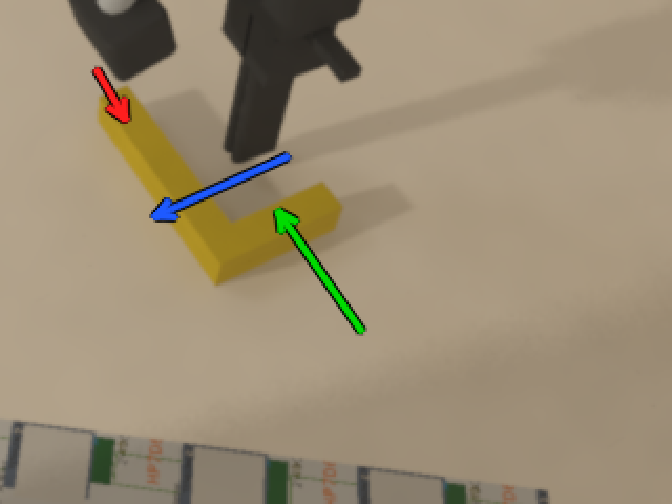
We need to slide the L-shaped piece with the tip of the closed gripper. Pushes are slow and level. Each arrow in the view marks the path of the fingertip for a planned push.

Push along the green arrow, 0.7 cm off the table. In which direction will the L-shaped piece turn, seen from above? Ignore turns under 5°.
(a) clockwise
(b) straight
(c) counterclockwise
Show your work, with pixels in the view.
The push goes from (361, 330) to (278, 212).
In the view, it goes mostly up.
The center of mass is at (205, 195).
The push's line passes right of the center of mass.
Pushing up, right of the center of mass, turns it counterclockwise.
Answer: c
